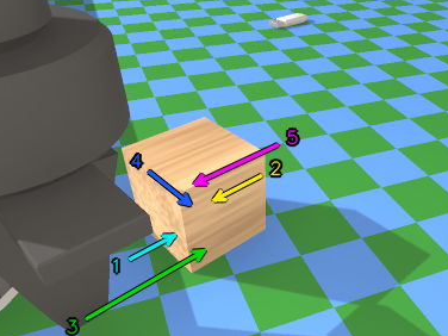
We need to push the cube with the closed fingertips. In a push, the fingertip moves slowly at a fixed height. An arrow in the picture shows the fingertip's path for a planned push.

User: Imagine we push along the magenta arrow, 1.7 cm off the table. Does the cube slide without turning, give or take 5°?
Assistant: No.
